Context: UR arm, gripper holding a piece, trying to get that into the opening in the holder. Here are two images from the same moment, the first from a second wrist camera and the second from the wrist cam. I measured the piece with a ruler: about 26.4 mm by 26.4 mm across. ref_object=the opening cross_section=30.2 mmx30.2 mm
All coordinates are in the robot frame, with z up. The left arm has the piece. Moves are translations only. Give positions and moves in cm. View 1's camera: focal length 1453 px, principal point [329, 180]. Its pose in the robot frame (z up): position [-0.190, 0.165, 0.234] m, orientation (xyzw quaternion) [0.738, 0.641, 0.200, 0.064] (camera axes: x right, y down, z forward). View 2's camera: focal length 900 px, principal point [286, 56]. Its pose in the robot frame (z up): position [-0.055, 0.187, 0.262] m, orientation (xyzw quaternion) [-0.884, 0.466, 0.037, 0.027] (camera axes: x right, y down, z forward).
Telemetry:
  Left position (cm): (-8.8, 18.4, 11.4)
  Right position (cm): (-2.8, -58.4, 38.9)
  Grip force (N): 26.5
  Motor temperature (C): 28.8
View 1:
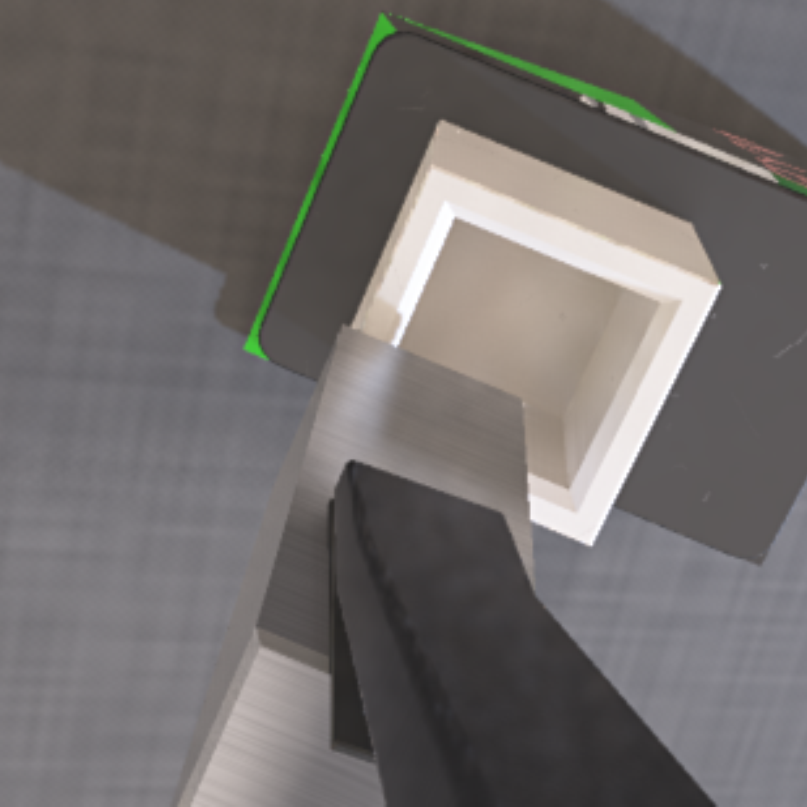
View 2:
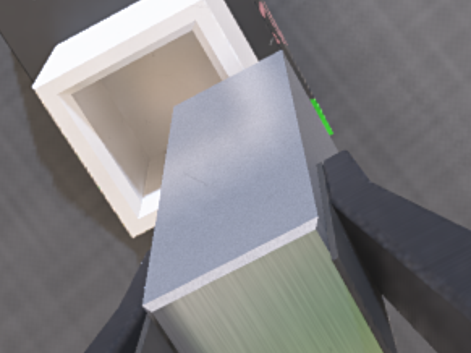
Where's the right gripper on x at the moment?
-2.8
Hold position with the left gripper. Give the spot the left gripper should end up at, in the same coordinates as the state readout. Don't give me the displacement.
(-8.8, 18.4, 11.4)
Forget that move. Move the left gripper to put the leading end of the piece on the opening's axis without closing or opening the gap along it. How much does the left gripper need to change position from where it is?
(-1.1, 1.6, 0.4)
